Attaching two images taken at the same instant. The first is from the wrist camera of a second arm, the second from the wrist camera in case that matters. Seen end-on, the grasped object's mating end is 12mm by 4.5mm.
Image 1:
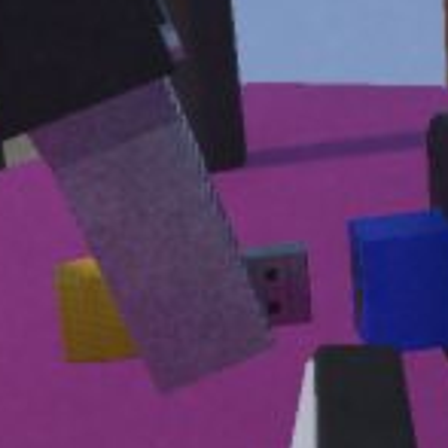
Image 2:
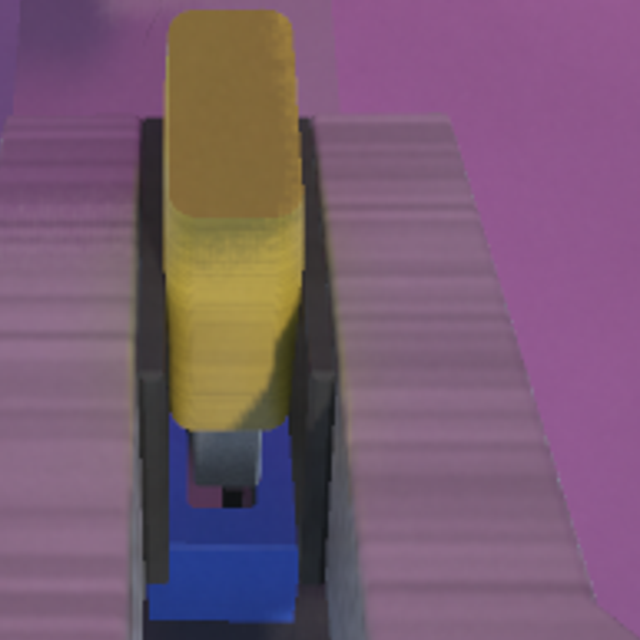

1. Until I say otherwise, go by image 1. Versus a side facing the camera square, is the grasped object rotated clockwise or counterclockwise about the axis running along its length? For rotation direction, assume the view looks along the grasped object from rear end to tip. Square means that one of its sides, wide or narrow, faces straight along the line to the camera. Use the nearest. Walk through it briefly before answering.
Across its tip, its midline runs from (304, 244) to (310, 317)
Square to the camera, that would run from (302, 242) to (312, 320)
So it's rolled about 21° clockwise
So: clockwise
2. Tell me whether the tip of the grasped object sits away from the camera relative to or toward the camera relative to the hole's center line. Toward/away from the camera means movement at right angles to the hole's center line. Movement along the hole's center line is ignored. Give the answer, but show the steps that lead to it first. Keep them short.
Image 1: tip at (307, 281), hole at (358, 287)
Image 2: tip at (224, 406), hole at (220, 426)
Let g be the gap along the axis, d the offset away from image 1's camera, and s the offset downward in image 1
s ≈ -2.1 mm
In image 1 it looks 7.7 mm out along the axis: 0.98 g + 0.19 d = 7.7
In image 2 it looks 0.3 mm across the axis (right is positive): 0.91 d - 0.41 s = 0.3
Solving: g = 8.0 mm, d = -0.6 mm
So: toward
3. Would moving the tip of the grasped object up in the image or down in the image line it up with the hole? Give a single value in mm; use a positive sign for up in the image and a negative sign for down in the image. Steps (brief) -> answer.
Tip at (307, 281), hole at (358, 287)
Gap along the axis ≈ 8.0 mm
Pushed straight in, it lands at (357, 274)
Its miss has a component of 13.3 px up in the image
Scale that way ≈ 6.46 px/mm
Offset = 13.3 / 6.46 = 2.1 mm
So: -2.1
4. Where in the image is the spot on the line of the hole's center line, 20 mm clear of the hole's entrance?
(231, 304)
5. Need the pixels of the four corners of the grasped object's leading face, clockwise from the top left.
(301, 239), (306, 249), (312, 322), (307, 311)
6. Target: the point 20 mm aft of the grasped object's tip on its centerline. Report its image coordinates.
(177, 298)
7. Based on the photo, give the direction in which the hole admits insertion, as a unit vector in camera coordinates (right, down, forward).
[0.98, -0.11, 0.15]
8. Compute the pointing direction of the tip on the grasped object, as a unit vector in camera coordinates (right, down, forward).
[0.98, -0.11, 0.15]
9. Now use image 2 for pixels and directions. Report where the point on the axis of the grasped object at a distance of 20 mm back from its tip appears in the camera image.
(228, 266)
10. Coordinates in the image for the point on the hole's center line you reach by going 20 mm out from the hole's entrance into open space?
(223, 298)
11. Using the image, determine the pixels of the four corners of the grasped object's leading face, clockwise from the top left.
(192, 330), (253, 330), (259, 488), (194, 487)
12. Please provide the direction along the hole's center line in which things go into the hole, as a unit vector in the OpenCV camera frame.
[0.04, 0.65, 0.76]
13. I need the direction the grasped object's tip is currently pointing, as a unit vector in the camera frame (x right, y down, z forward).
[0.04, 0.66, 0.75]
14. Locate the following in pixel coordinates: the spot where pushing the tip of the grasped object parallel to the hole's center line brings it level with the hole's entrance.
(223, 453)
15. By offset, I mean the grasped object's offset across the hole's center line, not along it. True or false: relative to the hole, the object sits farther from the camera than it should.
False
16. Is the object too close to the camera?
Yes.
